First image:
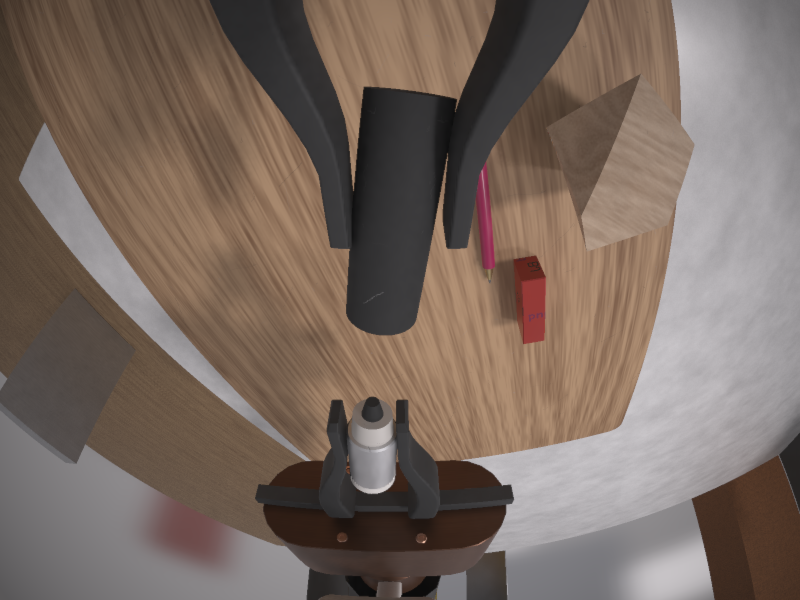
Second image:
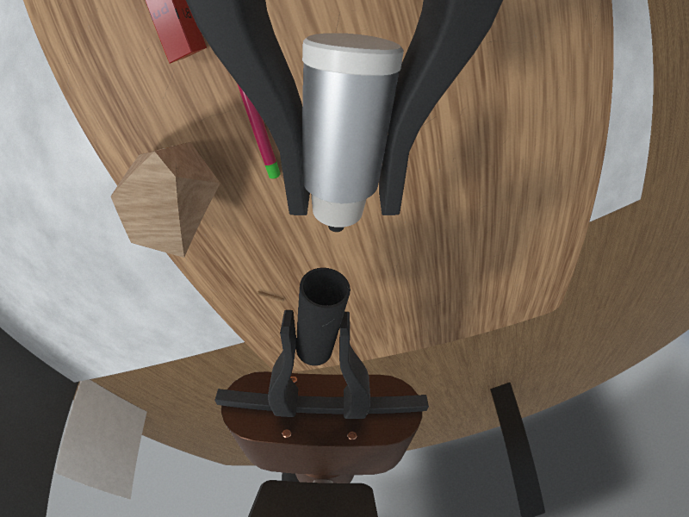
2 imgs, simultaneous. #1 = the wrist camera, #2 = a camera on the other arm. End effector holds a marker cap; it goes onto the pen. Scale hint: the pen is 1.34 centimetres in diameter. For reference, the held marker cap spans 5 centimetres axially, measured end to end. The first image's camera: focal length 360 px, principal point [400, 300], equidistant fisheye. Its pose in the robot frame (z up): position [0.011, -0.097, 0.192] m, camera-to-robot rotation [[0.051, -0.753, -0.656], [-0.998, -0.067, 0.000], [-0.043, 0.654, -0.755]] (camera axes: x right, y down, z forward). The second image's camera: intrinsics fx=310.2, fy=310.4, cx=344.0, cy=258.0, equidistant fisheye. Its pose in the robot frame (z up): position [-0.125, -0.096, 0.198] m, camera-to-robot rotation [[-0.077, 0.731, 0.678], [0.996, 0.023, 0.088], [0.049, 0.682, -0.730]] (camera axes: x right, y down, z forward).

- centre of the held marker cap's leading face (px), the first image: [381, 313]
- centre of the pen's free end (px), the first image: [372, 401]
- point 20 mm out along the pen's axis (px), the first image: [372, 351]
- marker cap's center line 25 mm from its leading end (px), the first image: [393, 215]
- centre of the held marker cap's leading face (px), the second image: [325, 286]
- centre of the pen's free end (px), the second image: [336, 226]
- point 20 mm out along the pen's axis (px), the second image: [332, 274]
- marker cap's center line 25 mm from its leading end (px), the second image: [318, 323]
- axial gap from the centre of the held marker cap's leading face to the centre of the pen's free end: 30.2 mm
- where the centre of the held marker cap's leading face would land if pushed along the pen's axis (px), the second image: [329, 219]
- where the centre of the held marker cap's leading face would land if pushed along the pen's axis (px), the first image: [379, 395]

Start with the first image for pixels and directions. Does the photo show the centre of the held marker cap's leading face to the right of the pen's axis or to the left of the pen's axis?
right

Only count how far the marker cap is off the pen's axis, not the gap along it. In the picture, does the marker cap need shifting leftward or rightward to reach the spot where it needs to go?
It needs shifting leftward.

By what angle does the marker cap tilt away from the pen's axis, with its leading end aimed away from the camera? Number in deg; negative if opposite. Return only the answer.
1.1

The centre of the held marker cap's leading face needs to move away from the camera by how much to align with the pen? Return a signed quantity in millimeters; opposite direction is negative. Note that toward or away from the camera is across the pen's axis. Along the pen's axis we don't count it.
-2.4

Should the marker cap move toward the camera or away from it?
toward

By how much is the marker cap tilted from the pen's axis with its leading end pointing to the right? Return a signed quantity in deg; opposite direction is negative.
-4.1

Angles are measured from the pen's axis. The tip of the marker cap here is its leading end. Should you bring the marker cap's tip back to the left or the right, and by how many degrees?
The right, 4.1°

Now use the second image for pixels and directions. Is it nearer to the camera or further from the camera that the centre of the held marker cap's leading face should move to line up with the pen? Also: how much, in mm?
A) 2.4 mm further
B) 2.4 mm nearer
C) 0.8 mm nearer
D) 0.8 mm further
B

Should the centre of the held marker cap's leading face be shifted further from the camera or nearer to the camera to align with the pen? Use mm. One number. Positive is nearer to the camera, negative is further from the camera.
2.4

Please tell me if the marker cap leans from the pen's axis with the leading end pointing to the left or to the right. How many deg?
4.1° right

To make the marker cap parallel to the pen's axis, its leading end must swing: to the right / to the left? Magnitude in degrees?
4.1° left
